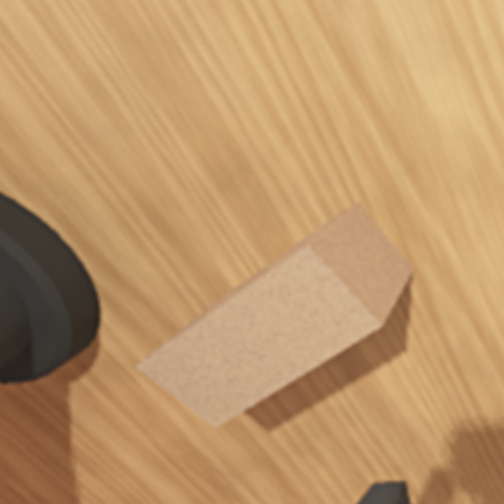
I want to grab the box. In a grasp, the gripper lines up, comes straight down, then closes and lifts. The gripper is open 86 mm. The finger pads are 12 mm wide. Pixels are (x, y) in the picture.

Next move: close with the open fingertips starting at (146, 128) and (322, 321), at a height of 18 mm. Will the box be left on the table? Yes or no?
Yes
